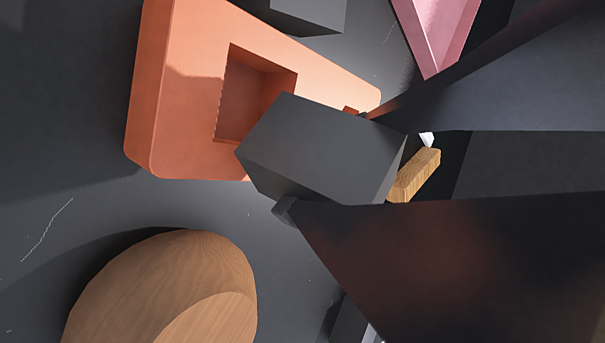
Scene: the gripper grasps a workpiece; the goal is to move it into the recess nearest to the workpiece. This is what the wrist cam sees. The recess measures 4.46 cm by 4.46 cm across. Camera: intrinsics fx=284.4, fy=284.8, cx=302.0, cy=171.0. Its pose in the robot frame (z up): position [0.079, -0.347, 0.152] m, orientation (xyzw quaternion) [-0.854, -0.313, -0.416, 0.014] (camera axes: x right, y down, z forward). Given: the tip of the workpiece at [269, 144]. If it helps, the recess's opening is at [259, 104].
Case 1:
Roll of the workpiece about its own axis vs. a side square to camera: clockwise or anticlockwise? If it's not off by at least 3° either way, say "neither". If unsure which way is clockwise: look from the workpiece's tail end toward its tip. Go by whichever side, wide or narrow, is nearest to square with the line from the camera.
Clockwise
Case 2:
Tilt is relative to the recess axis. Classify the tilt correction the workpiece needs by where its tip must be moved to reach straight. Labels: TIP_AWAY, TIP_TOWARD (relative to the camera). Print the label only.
TIP_AWAY
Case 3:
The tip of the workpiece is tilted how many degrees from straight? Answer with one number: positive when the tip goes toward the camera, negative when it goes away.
+18°
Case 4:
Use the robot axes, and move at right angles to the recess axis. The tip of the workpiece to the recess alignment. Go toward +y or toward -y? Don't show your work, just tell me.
+y
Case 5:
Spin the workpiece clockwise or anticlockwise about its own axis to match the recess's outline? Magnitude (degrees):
36° anticlockwise
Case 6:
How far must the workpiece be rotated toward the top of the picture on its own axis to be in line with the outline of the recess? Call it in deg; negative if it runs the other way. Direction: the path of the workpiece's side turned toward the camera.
-36
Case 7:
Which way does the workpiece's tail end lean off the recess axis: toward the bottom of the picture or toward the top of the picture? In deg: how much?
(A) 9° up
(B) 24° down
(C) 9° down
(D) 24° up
C
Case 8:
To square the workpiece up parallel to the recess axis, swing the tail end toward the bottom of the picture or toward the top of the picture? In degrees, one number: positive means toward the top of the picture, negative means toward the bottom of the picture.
9
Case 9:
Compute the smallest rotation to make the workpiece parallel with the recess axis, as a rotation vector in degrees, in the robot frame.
[2, -20, 0]
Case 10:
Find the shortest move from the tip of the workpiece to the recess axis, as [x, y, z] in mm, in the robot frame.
[-9.6, 15.7, 0.0]
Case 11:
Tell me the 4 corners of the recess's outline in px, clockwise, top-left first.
[229, 42], [298, 73], [282, 151], [212, 141]
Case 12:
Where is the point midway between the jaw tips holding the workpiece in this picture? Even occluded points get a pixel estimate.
[317, 167]
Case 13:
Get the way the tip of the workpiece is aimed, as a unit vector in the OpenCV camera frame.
[-0.85, -0.39, 0.37]
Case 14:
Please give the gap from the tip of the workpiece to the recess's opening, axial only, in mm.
13.6
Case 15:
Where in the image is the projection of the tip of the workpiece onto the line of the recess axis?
[277, 106]
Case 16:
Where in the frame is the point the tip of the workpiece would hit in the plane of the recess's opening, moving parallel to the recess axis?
[252, 140]
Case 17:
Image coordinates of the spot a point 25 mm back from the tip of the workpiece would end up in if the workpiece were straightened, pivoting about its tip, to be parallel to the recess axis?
[307, 154]
